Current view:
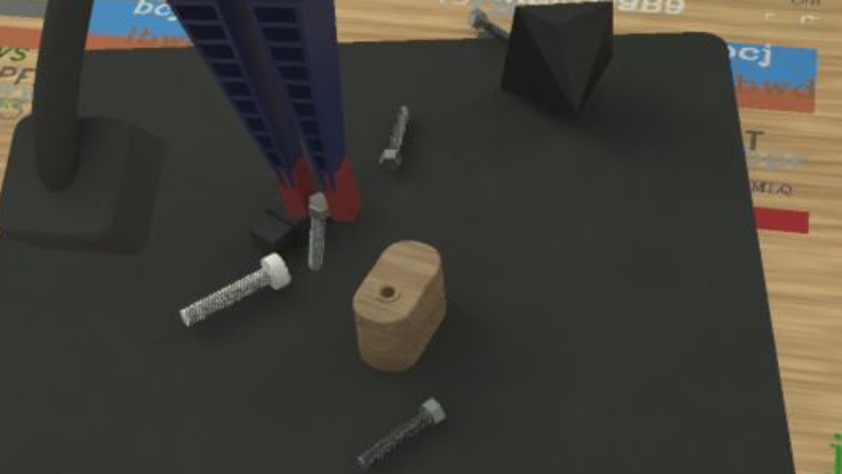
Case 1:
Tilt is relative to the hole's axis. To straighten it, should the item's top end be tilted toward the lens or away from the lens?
Away from the lens, 6 degrees.
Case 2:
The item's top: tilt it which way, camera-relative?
Away from the camera.
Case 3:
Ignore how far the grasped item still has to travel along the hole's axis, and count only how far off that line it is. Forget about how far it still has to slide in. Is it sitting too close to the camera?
No
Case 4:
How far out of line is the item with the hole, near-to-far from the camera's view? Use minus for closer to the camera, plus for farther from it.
+16 mm
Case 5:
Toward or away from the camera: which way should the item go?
Toward the camera
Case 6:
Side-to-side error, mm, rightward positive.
-28 mm
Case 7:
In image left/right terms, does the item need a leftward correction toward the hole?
No
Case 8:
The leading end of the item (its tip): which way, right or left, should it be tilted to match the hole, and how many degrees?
Right, 9°
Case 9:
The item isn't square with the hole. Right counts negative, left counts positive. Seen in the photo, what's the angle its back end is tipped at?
-9°
